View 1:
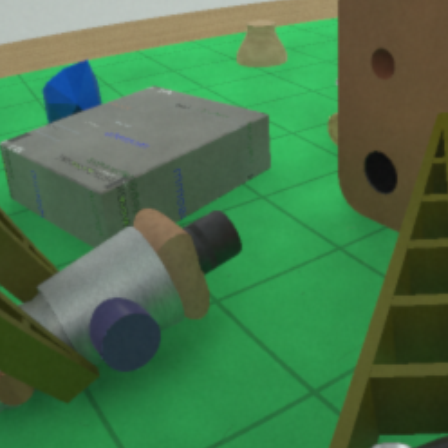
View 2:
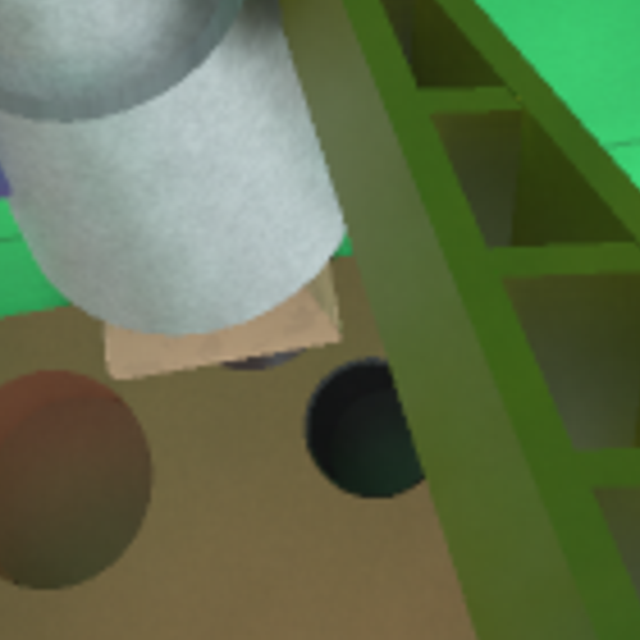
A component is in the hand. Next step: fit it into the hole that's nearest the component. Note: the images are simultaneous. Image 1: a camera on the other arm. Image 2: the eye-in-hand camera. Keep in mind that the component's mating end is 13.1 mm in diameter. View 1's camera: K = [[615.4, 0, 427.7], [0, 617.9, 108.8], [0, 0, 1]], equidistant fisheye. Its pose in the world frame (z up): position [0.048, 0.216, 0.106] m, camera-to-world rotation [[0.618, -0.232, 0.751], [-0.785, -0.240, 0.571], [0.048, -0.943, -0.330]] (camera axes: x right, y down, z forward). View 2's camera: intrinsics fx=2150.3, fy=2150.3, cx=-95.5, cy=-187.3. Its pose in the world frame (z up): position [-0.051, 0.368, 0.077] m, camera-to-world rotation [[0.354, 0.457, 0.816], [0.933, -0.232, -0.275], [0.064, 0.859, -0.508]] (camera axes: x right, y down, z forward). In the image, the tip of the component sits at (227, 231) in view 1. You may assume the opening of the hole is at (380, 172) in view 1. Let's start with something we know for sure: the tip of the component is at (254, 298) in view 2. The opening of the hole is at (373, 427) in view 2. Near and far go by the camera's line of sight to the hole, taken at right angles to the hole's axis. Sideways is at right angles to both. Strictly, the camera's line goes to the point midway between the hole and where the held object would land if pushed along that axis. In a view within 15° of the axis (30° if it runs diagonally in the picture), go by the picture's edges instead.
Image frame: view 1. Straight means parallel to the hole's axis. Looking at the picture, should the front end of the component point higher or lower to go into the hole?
lower
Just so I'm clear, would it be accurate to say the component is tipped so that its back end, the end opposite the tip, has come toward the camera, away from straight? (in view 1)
No
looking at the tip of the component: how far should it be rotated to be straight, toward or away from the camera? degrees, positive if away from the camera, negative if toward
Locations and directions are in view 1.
+6°
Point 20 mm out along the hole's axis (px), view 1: (335, 192)
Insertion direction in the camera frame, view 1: [0.62, -0.23, 0.75]
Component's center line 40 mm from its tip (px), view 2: (128, 56)
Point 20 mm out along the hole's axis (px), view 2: (337, 381)
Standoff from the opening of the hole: 6.0 cm
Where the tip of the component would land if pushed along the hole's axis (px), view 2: (379, 452)
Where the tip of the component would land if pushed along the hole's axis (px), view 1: (380, 165)
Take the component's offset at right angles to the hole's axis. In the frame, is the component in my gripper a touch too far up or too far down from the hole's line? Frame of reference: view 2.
down
